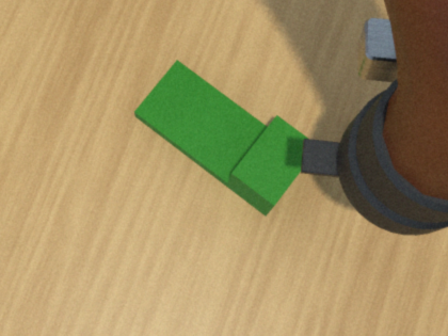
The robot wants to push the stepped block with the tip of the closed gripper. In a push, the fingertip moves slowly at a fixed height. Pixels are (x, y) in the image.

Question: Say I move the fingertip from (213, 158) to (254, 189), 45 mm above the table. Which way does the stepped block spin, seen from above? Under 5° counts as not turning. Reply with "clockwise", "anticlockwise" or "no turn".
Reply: anticlockwise
